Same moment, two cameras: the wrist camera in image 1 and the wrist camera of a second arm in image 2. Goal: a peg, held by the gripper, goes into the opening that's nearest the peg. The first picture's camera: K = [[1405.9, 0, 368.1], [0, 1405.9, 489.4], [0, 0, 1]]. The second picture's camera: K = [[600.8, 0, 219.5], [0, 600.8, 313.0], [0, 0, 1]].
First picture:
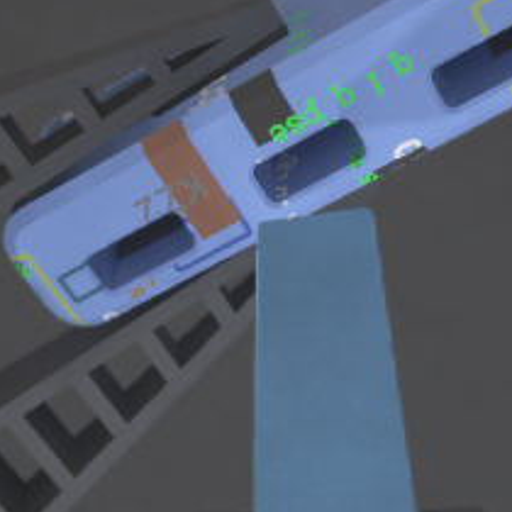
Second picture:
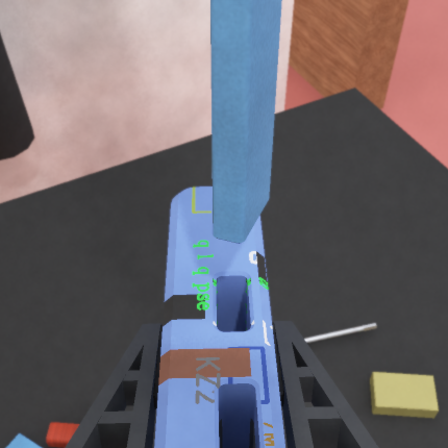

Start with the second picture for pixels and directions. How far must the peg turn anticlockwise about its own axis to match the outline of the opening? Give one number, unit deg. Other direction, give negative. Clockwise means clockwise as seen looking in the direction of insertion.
22

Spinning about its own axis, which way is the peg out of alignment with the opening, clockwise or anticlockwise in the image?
It's out clockwise.

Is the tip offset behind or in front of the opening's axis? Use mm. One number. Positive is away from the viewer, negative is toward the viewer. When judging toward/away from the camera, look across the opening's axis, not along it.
0.2

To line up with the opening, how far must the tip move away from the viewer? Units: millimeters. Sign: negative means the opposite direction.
-0.2

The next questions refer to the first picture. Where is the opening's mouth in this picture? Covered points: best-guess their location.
(309, 163)

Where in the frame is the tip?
(316, 232)

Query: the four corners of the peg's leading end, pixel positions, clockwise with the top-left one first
(260, 223), (368, 209), (372, 241), (266, 255)

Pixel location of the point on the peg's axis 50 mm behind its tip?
(328, 413)

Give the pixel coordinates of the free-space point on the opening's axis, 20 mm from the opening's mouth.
(310, 215)

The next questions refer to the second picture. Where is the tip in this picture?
(241, 218)

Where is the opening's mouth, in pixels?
(232, 300)

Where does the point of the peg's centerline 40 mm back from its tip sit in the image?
(248, 4)

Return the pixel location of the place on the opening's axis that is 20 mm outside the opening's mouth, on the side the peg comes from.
(233, 229)

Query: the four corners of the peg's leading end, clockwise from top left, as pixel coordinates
(242, 194), (266, 199), (240, 244), (215, 238)

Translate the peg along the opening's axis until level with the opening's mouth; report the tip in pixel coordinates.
(240, 299)

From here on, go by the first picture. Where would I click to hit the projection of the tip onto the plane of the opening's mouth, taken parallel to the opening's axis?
(315, 171)
